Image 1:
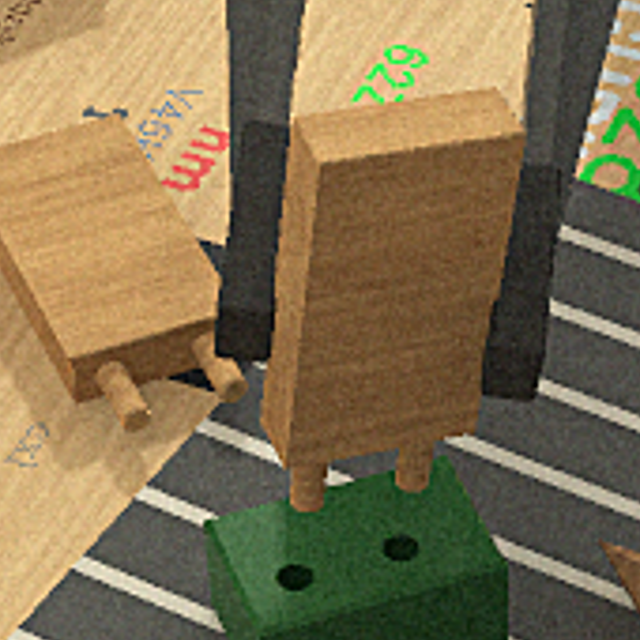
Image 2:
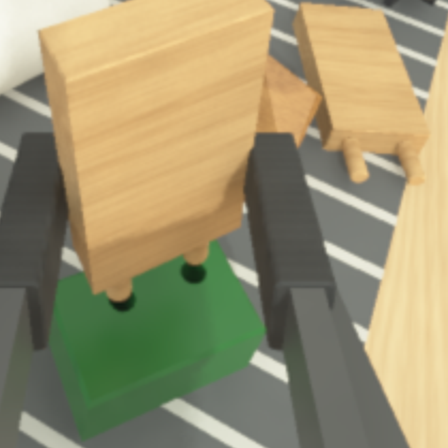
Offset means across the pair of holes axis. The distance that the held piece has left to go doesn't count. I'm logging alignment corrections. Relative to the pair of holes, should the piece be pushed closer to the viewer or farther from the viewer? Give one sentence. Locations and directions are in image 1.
It should be pushed closer to the viewer.
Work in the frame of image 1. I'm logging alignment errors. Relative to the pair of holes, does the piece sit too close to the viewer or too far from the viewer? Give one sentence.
It sits too far from the viewer.
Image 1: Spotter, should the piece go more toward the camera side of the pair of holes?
Yes
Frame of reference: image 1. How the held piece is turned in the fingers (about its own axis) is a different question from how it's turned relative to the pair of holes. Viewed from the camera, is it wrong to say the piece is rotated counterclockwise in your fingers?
No
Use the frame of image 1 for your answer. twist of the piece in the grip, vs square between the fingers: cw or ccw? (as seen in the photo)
ccw
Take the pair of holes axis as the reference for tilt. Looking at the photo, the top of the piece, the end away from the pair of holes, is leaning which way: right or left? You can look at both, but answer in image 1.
right
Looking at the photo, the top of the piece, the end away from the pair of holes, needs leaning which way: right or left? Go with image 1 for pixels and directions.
left
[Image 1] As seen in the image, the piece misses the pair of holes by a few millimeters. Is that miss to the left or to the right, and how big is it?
To the right, 3 mm
